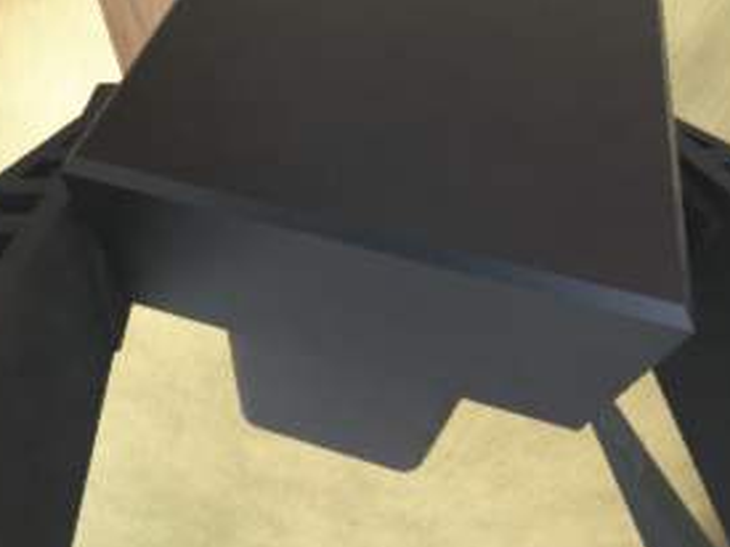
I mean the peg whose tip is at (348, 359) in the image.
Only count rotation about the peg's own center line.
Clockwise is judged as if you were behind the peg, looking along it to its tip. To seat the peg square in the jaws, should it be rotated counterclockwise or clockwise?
counterclockwise
